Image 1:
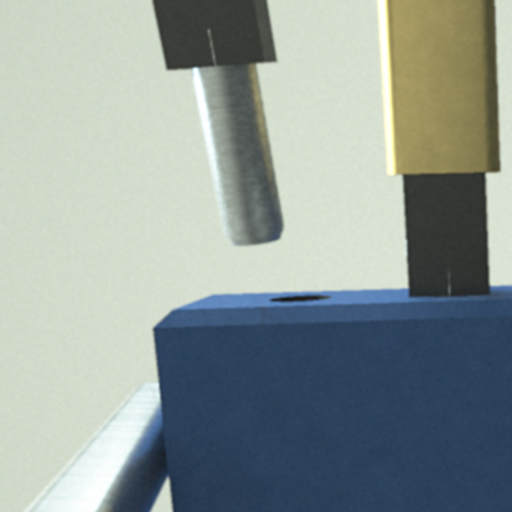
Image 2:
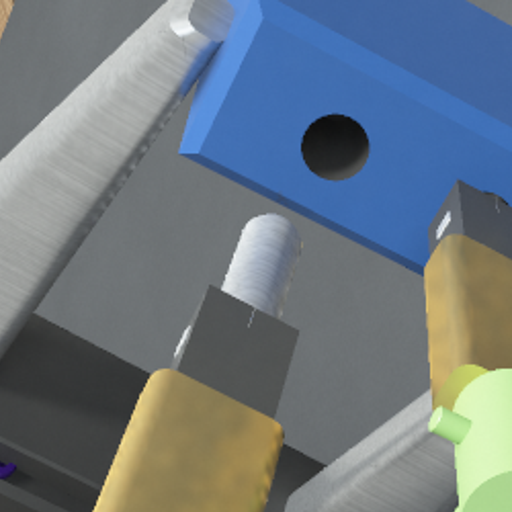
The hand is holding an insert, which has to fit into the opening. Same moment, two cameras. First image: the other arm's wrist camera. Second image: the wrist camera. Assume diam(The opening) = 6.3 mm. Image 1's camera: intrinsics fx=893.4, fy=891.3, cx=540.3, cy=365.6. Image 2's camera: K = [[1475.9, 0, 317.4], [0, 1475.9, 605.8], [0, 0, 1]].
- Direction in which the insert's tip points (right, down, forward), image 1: [0.08, 0.94, 0.33]
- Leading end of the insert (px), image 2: (273, 236)
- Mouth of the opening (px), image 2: (335, 147)

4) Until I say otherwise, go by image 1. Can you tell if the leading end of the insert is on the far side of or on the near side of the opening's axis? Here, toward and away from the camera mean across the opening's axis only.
Near side

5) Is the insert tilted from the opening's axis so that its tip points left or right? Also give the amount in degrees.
Right, 5.4 degrees

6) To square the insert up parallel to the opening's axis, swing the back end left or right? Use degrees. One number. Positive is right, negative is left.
+5.4
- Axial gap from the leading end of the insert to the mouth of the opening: 6.4 mm
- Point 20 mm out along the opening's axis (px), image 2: (330, 240)
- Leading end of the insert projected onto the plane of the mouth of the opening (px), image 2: (277, 207)
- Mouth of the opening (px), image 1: (300, 298)
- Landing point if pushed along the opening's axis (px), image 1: (262, 308)
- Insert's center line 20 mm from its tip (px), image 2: (231, 361)

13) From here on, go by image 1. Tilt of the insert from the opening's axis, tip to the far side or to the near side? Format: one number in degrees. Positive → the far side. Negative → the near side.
+7.2
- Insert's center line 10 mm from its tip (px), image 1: (236, 131)
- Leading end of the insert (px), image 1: (256, 240)
